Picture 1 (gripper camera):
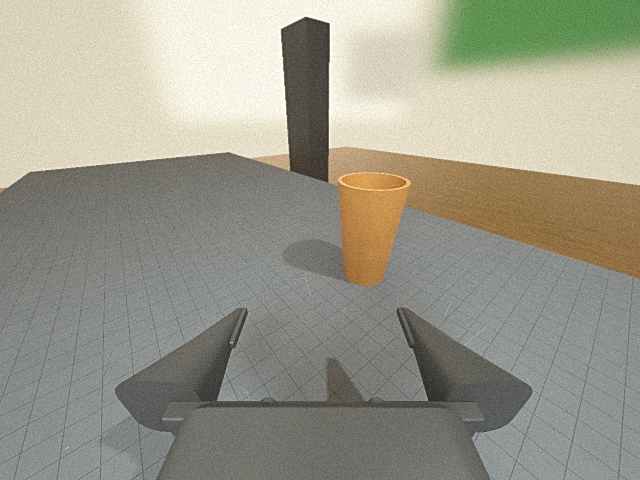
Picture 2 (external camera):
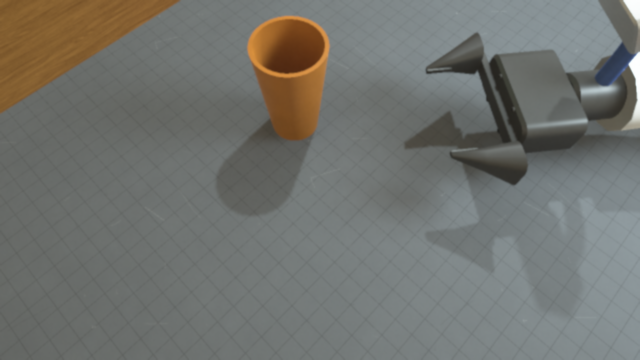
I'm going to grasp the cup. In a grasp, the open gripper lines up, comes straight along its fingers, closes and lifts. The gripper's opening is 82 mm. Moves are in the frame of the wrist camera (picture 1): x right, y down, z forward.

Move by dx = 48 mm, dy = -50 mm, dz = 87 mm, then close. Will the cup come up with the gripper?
No

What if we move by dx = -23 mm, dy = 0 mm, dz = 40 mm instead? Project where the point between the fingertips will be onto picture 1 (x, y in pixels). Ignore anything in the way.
[289, 292]

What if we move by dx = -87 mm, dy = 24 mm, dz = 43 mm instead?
[203, 325]

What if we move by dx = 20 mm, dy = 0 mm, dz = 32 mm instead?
[350, 295]

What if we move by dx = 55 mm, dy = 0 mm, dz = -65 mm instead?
[529, 383]

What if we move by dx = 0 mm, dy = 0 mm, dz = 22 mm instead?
[321, 299]

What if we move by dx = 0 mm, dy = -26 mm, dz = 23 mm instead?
[321, 259]

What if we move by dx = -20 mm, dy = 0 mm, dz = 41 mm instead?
[294, 292]

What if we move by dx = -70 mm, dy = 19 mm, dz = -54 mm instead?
[101, 424]
